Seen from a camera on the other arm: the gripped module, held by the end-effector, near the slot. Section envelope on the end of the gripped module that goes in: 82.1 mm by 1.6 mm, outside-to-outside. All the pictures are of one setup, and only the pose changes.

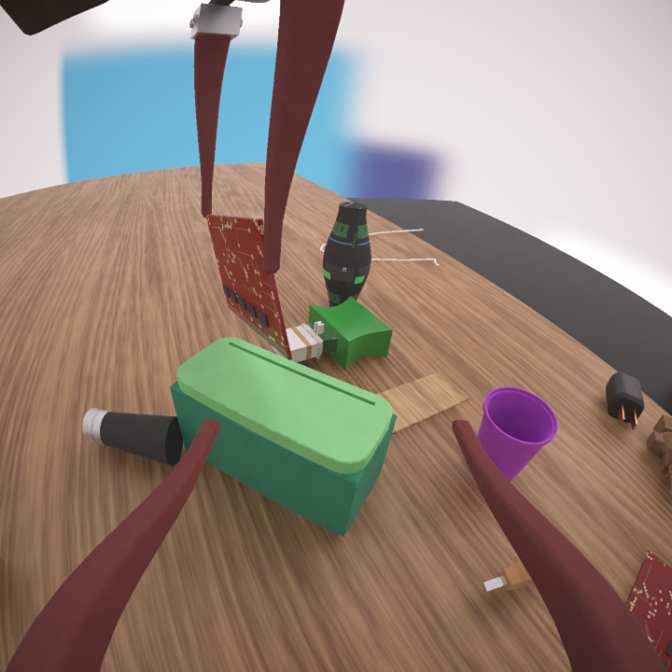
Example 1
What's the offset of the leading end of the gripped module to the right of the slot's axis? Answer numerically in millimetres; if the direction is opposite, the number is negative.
-19.4

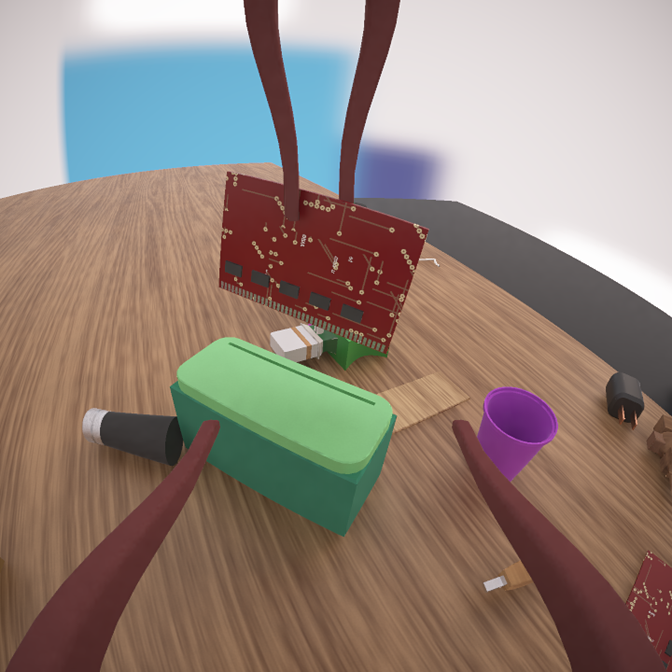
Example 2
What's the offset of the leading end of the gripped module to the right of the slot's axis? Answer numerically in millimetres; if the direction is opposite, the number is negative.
0.0

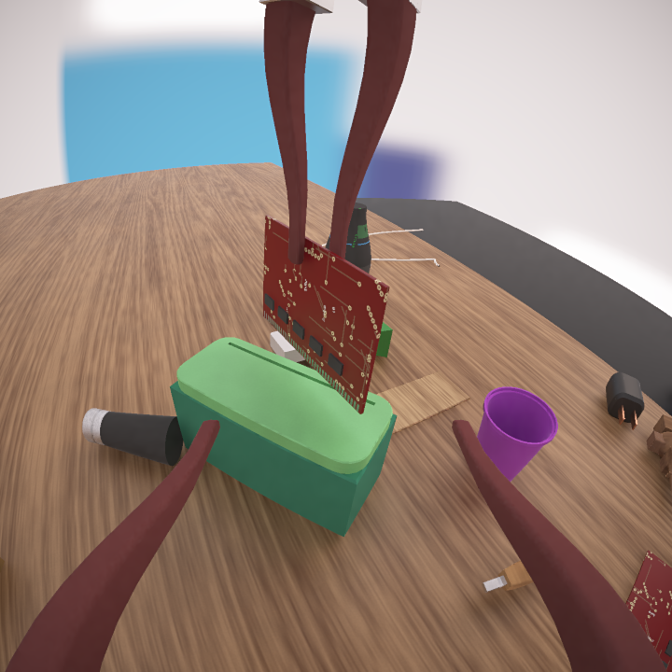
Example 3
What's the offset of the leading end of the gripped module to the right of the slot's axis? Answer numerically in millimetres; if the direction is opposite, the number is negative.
4.5

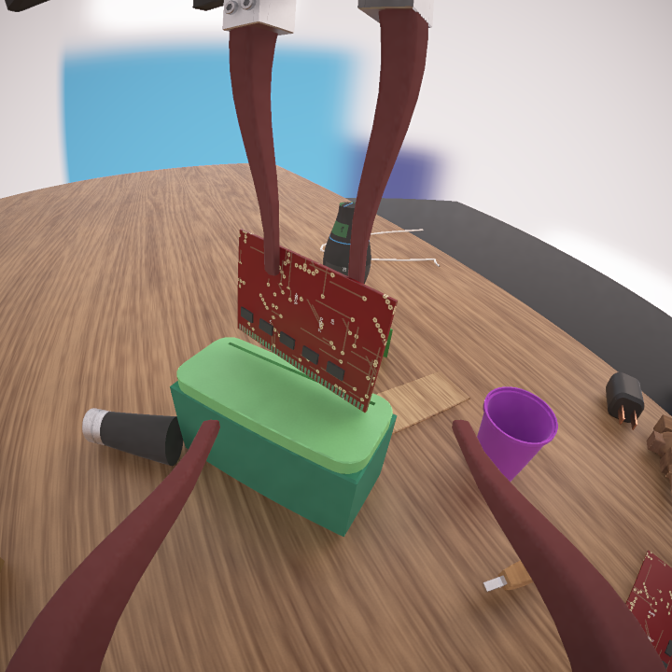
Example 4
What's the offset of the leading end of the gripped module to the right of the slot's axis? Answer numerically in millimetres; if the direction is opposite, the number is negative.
-0.1

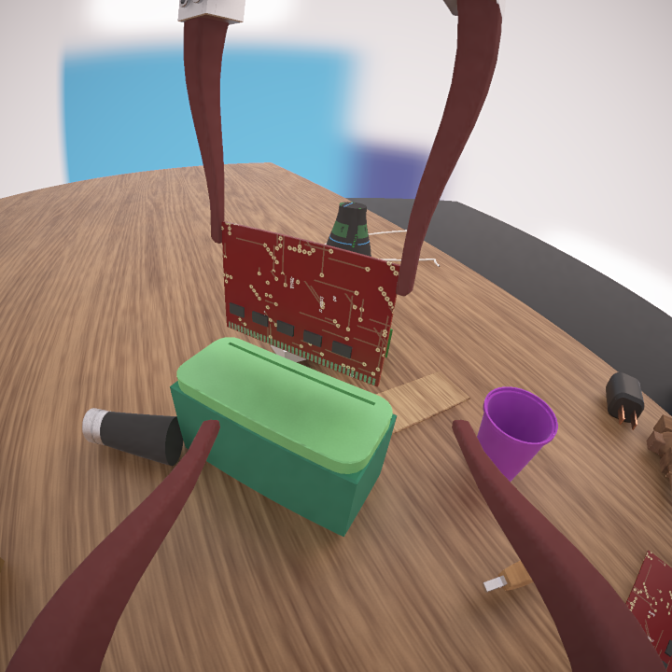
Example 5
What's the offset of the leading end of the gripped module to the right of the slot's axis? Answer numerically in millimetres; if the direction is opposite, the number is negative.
0.0

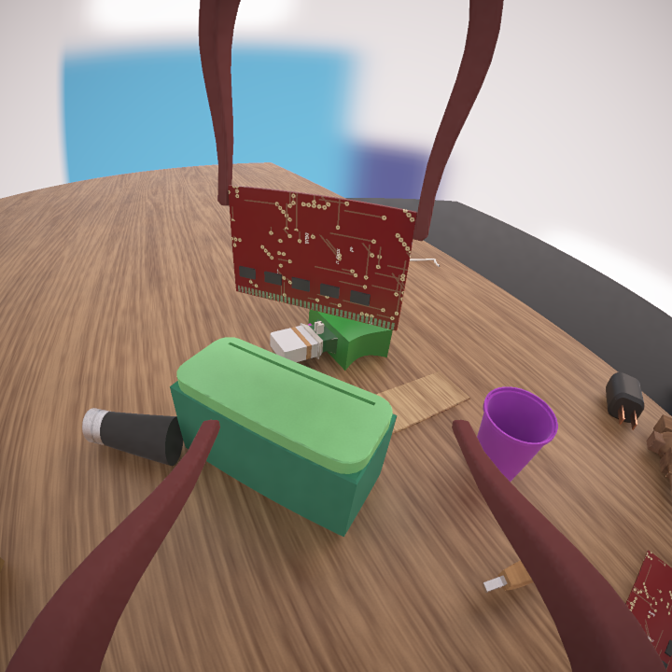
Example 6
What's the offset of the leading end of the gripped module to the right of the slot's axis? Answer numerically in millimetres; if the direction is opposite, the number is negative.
6.2

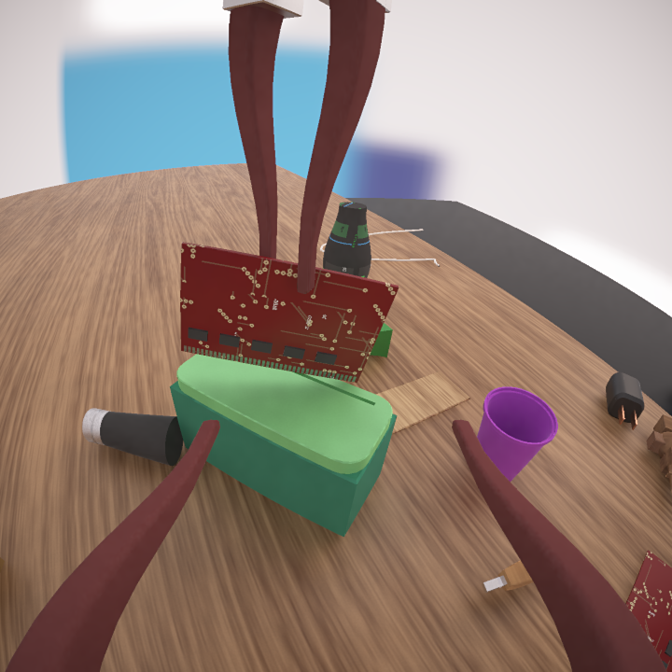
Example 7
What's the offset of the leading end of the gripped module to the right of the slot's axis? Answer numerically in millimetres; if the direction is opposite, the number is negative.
-11.8

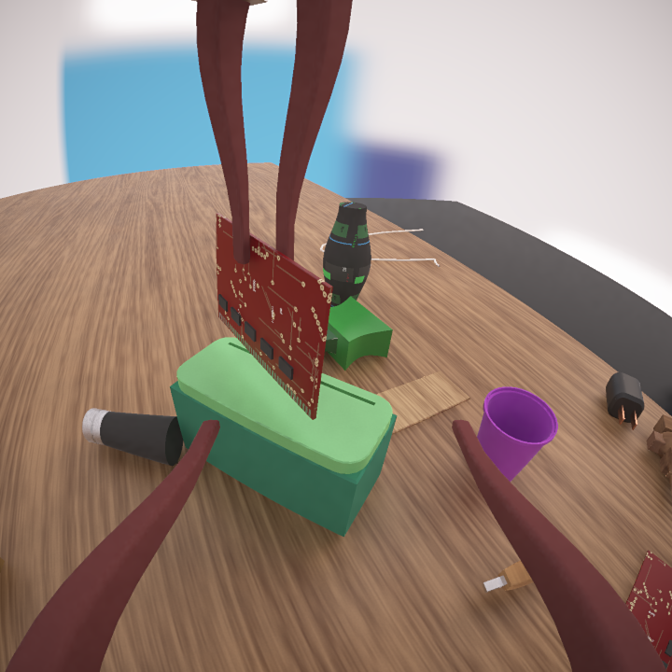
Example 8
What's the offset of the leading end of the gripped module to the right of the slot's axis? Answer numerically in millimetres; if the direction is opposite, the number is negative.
-16.6
